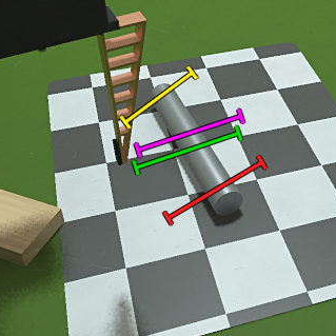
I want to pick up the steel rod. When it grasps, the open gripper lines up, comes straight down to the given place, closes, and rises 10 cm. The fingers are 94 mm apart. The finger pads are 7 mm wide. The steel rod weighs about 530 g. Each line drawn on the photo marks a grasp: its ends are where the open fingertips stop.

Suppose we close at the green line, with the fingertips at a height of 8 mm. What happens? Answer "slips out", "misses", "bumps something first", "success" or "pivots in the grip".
success
